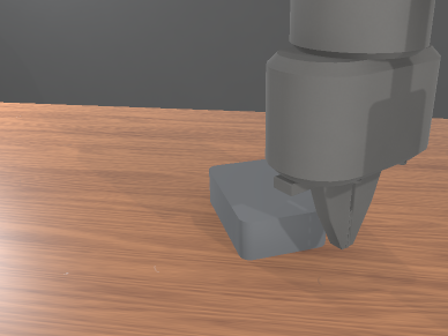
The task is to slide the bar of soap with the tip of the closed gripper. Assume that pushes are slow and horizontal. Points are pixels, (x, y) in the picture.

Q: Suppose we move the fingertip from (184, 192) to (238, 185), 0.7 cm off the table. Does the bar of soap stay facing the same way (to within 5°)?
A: No
